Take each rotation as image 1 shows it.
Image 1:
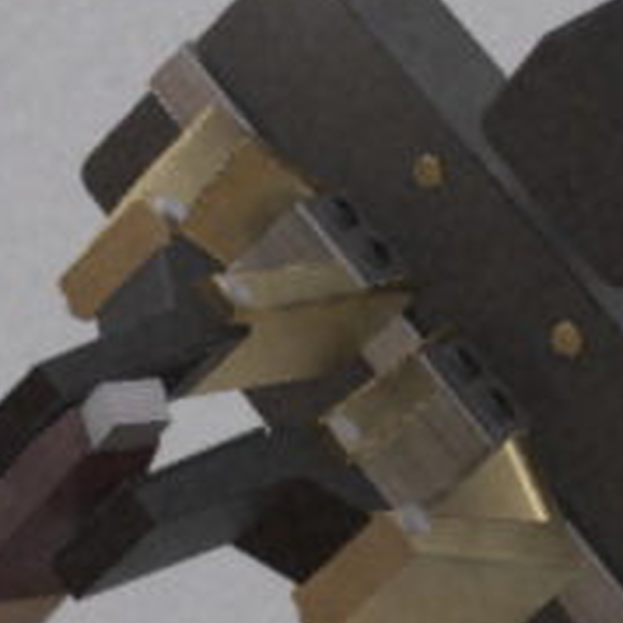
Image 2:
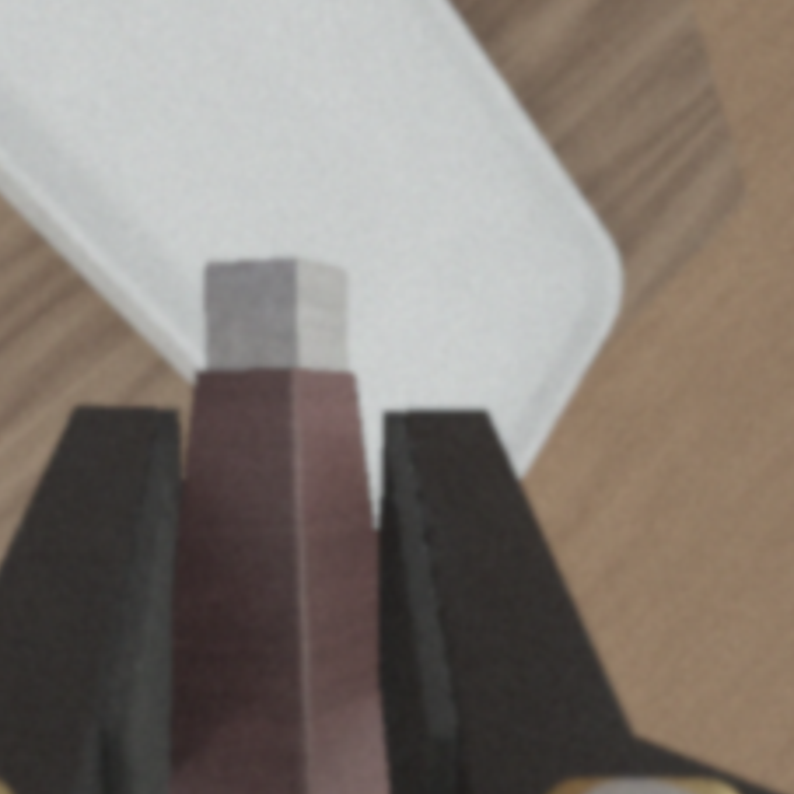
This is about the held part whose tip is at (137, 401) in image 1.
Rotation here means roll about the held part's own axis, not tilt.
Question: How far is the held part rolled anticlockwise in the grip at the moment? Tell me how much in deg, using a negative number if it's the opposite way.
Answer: -21.9

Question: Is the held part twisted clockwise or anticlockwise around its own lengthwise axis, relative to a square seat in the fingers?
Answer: Clockwise
